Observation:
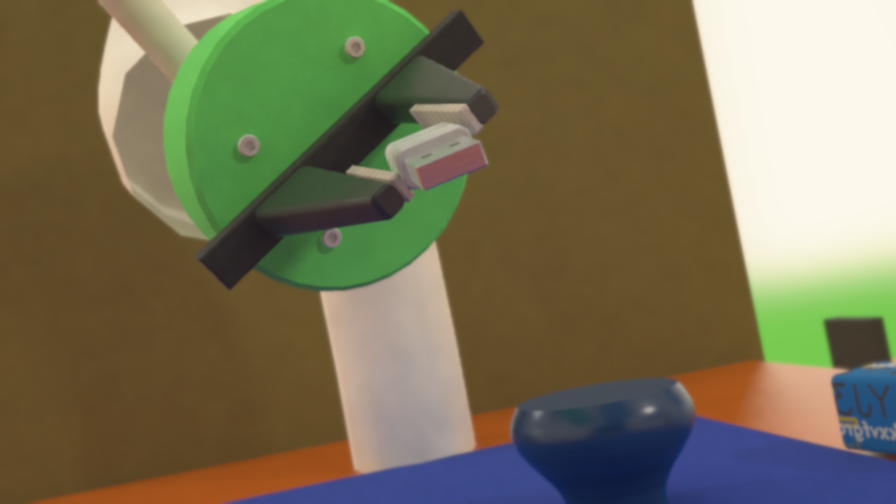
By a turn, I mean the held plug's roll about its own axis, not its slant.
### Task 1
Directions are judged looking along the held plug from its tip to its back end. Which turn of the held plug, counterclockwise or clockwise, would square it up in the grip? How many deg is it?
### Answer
Counterclockwise, 20.0°
